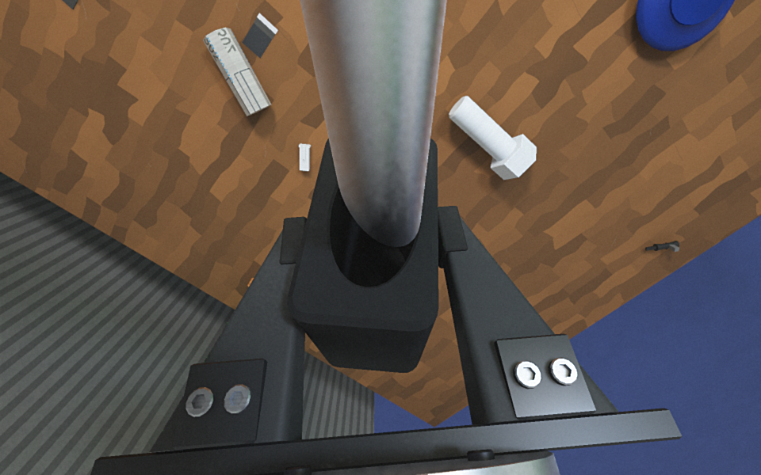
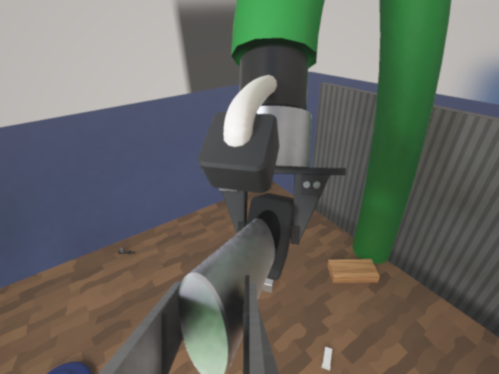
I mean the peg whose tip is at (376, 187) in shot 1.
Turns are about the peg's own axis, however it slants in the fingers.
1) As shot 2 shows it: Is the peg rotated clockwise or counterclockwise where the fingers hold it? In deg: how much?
counterclockwise, 13°
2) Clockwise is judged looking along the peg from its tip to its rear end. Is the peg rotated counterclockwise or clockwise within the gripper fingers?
clockwise
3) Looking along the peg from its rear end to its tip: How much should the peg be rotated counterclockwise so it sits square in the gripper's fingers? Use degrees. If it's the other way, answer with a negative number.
-13
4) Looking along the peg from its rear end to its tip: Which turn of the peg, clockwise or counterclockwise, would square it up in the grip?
clockwise
